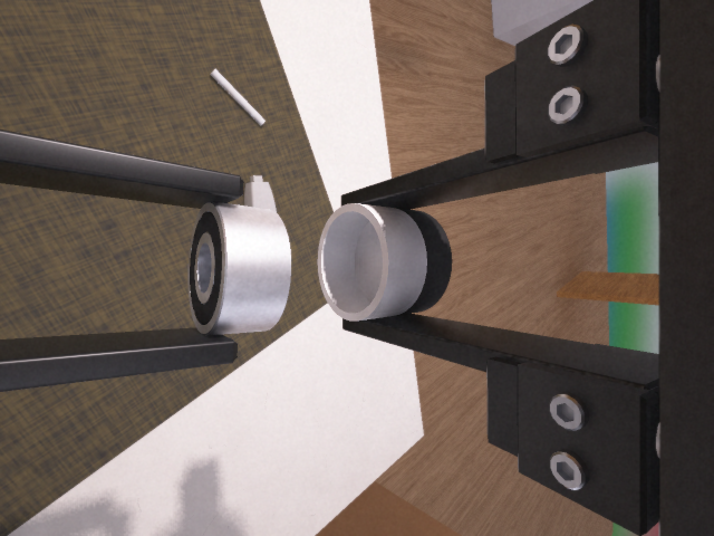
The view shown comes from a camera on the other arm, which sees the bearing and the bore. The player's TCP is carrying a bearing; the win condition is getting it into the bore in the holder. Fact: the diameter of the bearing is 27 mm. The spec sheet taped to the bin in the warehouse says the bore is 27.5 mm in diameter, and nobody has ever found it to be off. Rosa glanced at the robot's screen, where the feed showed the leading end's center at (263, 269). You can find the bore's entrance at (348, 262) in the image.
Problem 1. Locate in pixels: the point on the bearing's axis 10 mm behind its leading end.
(217, 268)
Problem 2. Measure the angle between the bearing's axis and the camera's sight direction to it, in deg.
67 deg
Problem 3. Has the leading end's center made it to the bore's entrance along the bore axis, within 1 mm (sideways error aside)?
No
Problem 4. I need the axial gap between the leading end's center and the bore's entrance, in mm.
25 mm
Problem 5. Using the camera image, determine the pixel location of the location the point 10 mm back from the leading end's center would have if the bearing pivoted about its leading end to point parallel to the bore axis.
(217, 271)
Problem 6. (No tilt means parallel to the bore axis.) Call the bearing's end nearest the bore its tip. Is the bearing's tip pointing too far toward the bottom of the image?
Yes
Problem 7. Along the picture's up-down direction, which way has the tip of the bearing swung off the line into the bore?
Downward
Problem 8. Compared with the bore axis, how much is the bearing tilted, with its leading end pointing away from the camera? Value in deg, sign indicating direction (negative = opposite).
0
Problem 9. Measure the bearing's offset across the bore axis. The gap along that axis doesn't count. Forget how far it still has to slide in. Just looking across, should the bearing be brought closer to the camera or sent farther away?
farther away
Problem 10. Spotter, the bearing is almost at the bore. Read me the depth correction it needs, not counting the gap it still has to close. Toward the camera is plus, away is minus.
-2 mm
